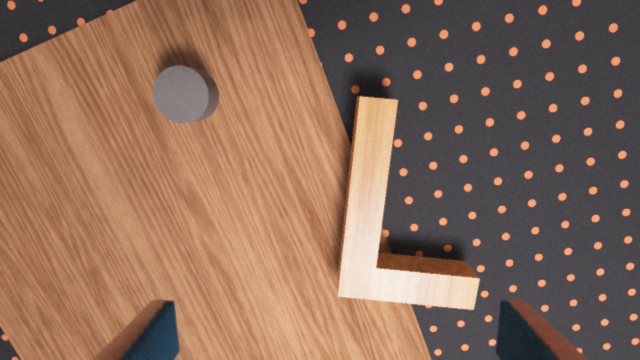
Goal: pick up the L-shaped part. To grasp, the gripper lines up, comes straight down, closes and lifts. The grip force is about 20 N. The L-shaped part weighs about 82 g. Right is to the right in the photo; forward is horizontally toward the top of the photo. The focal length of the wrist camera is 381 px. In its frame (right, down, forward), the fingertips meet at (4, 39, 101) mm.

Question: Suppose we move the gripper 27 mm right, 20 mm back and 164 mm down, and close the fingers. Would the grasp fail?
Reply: No

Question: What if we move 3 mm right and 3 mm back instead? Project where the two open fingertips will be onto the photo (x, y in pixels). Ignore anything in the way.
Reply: (190, 336) and (508, 337)
